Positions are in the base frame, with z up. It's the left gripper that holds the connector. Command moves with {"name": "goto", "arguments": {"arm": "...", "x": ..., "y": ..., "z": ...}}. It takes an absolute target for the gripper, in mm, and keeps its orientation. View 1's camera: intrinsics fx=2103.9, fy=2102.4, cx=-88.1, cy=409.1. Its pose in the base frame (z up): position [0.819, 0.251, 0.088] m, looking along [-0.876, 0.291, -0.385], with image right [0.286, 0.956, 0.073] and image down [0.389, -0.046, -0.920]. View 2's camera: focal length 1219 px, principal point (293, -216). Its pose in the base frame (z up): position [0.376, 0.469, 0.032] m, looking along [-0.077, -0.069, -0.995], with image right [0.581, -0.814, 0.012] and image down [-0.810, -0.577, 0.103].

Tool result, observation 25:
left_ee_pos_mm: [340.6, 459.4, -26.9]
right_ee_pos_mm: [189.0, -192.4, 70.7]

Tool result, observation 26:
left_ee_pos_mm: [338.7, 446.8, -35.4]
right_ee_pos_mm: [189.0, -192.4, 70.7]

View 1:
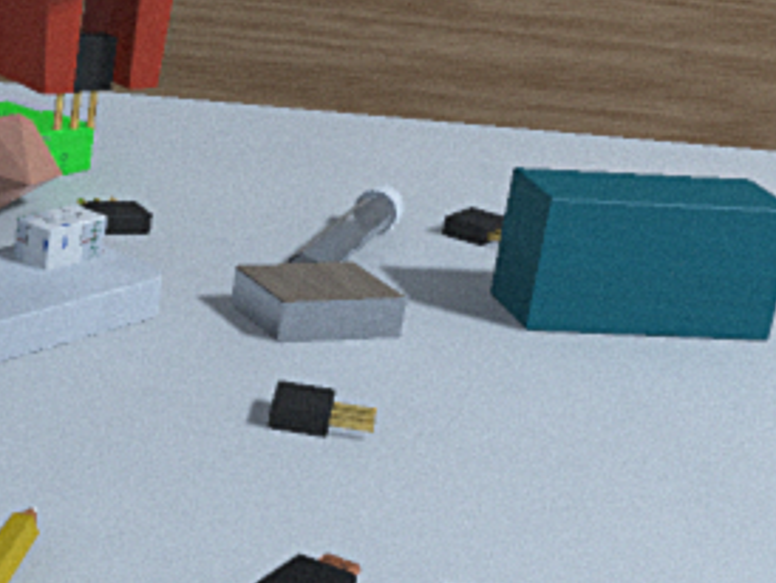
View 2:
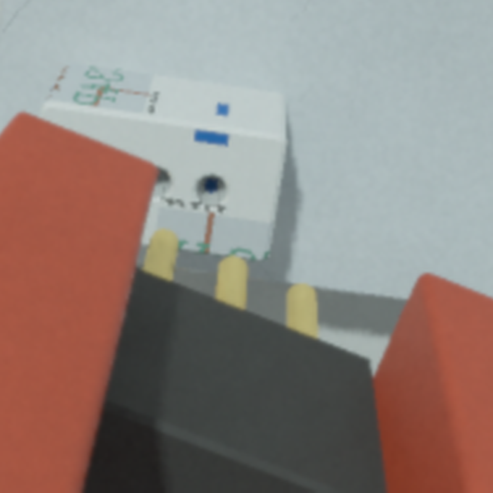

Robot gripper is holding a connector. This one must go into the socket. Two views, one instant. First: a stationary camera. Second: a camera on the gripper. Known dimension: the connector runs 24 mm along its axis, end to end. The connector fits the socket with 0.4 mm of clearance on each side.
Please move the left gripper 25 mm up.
{"name": "goto", "arguments": {"arm": "left", "x": 338.7, "y": 446.8, "z": -10.4}}
